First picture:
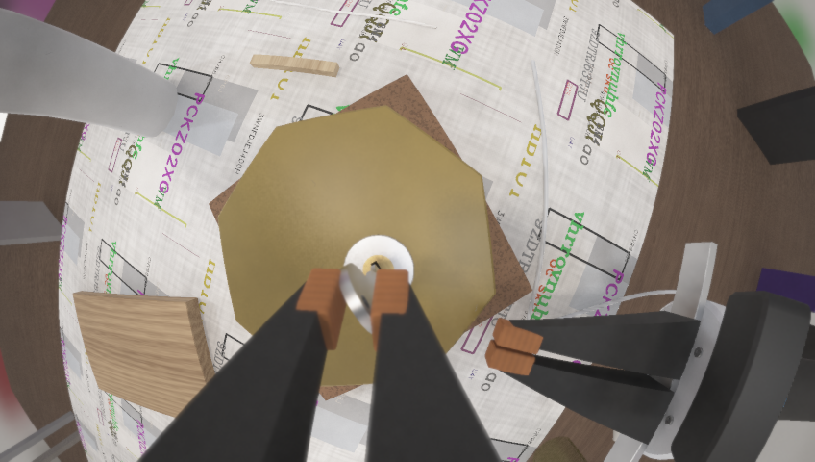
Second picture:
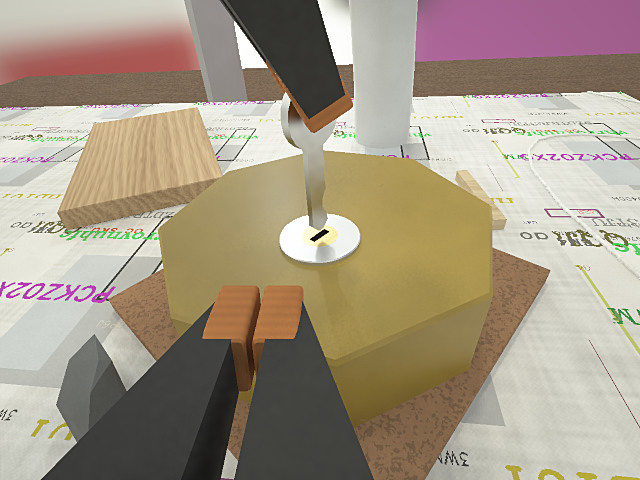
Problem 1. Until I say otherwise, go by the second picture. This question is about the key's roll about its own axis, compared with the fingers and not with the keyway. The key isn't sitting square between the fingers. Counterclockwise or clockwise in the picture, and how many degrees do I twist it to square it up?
Clockwise, 30°

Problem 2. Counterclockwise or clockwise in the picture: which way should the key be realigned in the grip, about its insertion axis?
clockwise

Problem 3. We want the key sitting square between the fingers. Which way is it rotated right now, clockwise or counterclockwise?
Right now it's rotated counterclockwise, by 30°.
